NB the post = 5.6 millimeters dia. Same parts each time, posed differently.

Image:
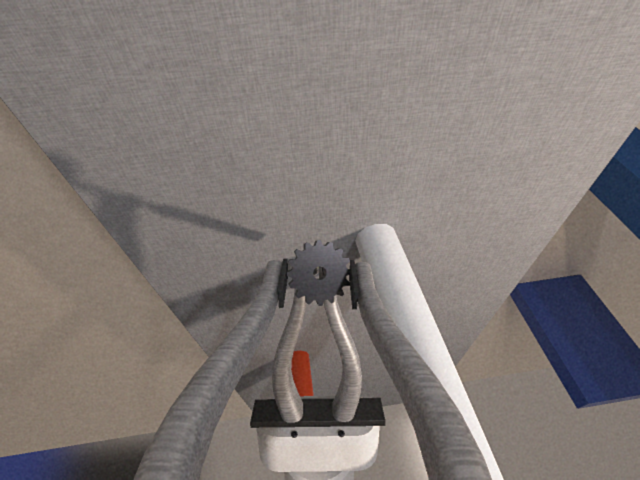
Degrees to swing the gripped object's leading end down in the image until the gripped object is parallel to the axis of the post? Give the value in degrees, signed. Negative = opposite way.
-1

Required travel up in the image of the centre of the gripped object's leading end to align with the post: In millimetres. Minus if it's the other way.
0
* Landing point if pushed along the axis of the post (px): [317, 270]

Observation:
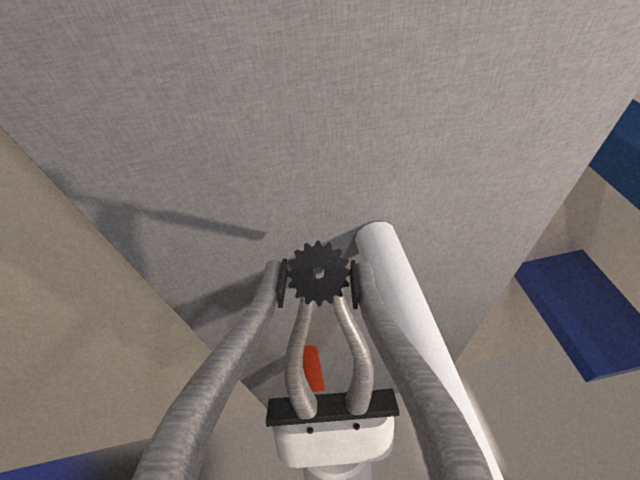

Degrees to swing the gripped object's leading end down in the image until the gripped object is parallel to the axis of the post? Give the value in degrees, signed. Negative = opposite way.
0

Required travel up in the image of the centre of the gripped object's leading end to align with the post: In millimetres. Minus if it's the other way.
0
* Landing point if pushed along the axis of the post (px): [318, 269]

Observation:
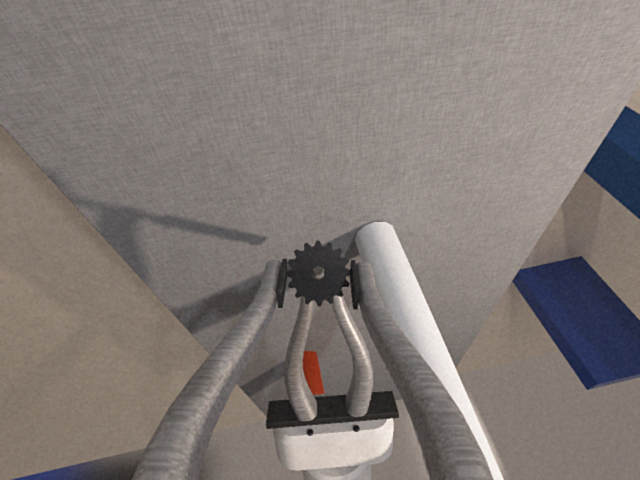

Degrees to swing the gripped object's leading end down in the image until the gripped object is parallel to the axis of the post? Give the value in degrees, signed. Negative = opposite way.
0

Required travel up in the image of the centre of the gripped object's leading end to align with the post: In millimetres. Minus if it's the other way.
0
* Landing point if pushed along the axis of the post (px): [318, 269]

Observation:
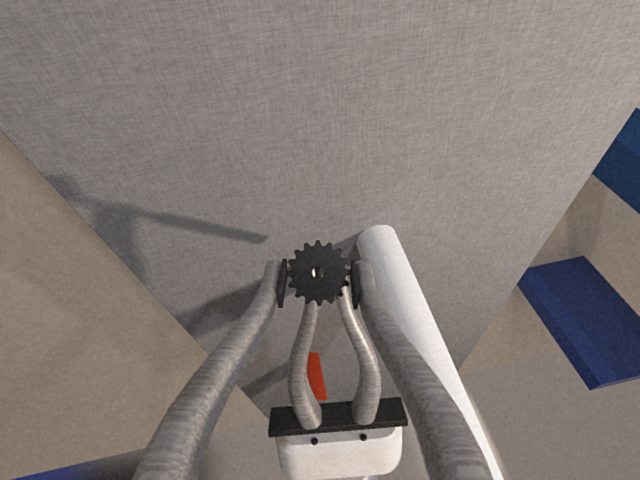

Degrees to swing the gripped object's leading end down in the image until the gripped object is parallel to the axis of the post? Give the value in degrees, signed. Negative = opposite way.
-1

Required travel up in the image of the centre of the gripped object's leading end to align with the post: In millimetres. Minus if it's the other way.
+1
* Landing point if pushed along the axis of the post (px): [318, 271]

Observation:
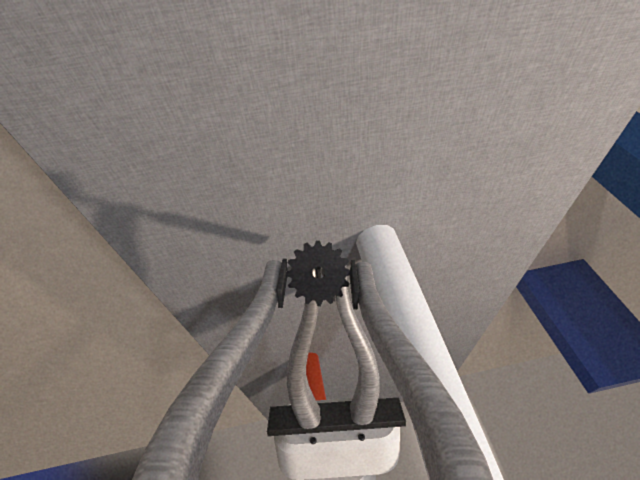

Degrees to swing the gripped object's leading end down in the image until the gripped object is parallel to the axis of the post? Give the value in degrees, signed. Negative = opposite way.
0

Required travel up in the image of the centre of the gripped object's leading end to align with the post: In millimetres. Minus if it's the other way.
0
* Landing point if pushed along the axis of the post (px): [318, 271]

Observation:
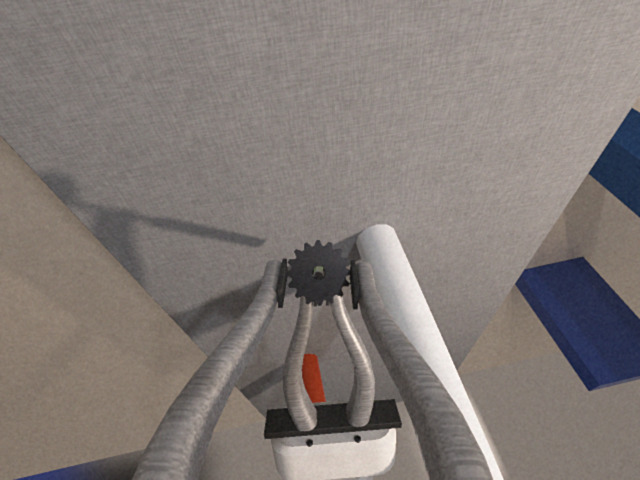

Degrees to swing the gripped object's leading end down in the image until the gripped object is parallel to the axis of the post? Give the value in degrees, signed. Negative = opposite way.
-1

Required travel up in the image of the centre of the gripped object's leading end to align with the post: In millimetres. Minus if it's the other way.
-3
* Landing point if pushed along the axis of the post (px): [318, 271]

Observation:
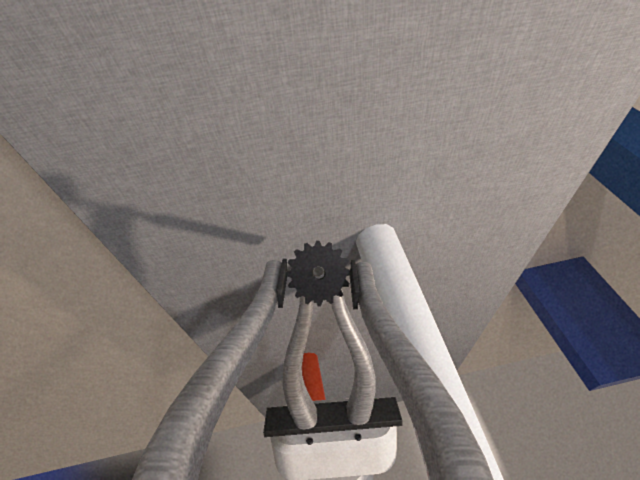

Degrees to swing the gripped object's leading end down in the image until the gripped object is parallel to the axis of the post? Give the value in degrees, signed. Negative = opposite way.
0

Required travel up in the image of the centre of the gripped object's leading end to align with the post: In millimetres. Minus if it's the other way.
0
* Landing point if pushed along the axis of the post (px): [318, 271]

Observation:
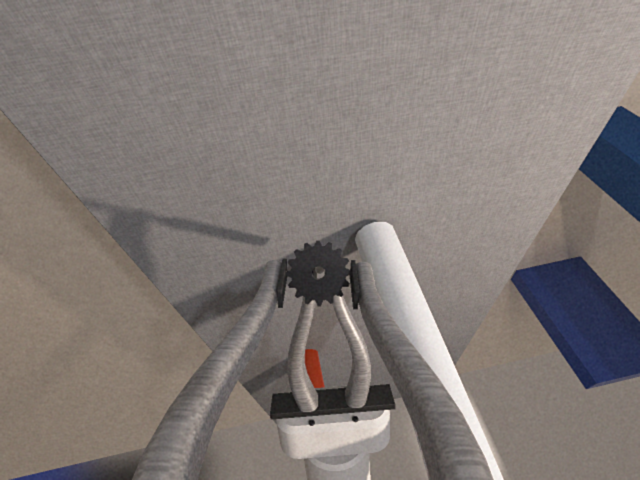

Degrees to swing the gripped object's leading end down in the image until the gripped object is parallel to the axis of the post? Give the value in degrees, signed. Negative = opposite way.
0

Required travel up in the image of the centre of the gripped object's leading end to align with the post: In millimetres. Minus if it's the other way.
-1
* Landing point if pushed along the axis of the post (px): [318, 267]
